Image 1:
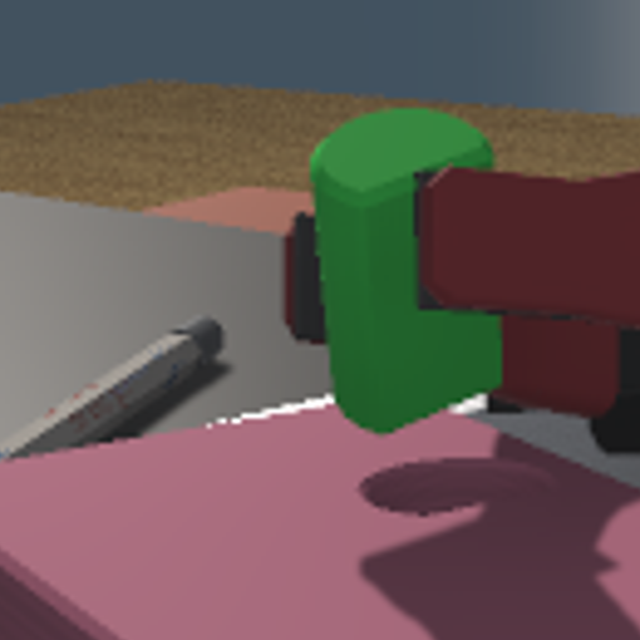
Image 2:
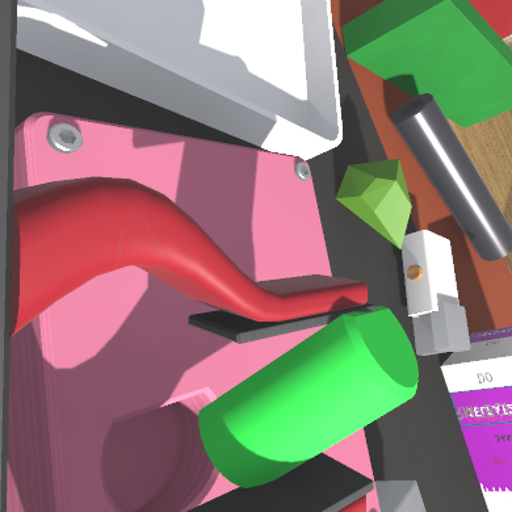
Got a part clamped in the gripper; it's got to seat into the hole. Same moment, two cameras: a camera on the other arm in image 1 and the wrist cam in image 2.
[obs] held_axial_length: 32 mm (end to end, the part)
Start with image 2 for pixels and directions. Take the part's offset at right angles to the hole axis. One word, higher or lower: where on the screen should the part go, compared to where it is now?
lower

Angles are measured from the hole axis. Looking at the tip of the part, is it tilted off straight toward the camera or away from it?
Toward

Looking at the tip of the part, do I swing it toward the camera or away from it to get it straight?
Away

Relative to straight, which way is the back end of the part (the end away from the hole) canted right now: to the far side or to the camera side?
Far side

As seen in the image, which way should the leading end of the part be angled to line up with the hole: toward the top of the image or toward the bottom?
top

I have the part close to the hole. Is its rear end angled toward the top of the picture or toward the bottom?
Top

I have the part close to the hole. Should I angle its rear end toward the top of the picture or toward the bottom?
Bottom

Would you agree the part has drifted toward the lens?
No

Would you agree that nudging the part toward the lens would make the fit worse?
No

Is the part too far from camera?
Yes
